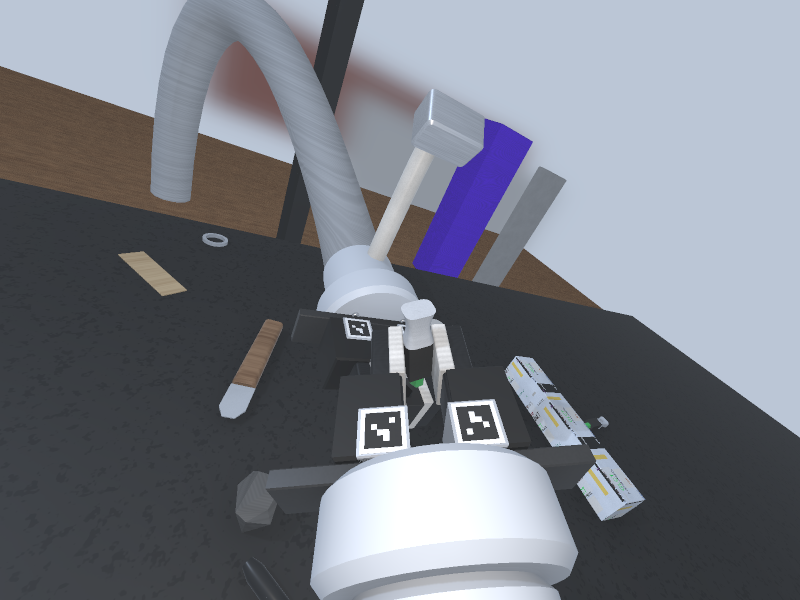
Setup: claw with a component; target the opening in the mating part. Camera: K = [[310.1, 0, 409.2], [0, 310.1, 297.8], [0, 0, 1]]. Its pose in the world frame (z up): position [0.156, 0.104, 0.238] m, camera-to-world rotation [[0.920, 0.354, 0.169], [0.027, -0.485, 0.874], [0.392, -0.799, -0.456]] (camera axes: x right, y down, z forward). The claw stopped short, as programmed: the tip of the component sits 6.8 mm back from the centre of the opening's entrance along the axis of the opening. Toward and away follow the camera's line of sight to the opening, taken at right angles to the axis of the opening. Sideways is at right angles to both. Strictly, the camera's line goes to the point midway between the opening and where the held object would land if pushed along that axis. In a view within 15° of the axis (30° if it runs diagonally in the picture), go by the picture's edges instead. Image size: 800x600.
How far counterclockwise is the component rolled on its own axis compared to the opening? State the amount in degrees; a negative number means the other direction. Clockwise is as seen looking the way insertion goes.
+3

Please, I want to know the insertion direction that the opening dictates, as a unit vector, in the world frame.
[-0.02, 0.06, -1.00]

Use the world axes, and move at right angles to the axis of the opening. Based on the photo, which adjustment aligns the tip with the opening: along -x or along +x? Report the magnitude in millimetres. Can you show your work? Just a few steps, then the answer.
Move right ≈ -2.7 mm, along [0.92, -0.38, -0.04]
Move to the far side ≈ -2.8 mm, along [0.38, 0.92, 0.04]
x: -2.7 × 0.92 + -2.8 × 0.38 = -3.5 mm
So: -x, 3.5 mm

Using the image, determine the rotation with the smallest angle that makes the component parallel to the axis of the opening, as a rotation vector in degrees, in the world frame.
[-8, 24, 2]

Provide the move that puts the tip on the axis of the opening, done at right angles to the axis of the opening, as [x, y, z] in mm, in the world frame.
[-3.6, -1.6, 0.0]

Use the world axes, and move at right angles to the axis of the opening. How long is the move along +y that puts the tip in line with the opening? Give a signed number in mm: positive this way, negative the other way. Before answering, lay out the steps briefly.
Move right ≈ -2.7 mm, along [0.92, -0.38, -0.04]
Move to the far side ≈ -2.8 mm, along [0.38, 0.92, 0.04]
y: -2.7 × -0.38 + -2.8 × 0.92 = -1.6 mm
So: -1.6

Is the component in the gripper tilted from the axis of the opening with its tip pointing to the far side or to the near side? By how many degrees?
Far side, 17°

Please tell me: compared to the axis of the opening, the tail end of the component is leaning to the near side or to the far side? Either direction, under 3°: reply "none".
Near side

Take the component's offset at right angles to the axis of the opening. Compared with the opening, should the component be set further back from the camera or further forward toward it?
Further forward

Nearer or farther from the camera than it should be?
farther

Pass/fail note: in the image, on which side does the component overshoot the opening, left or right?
Right

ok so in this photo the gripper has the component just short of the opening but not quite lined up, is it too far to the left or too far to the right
too far to the right

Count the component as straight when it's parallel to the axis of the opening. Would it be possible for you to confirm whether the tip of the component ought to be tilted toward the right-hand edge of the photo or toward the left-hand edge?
It ought to be tilted toward the left-hand edge.

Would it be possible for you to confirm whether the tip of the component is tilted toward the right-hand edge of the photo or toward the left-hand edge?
It is tilted toward the right-hand edge.
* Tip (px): [416, 382]
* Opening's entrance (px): [405, 391]
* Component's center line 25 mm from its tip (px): [417, 350]
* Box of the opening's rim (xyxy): [397, 384, 412, 397]
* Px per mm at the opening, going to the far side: 1.4
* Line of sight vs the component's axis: 35°
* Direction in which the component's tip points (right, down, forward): [0.00, 0.77, 0.64]
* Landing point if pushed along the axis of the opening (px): [411, 390]
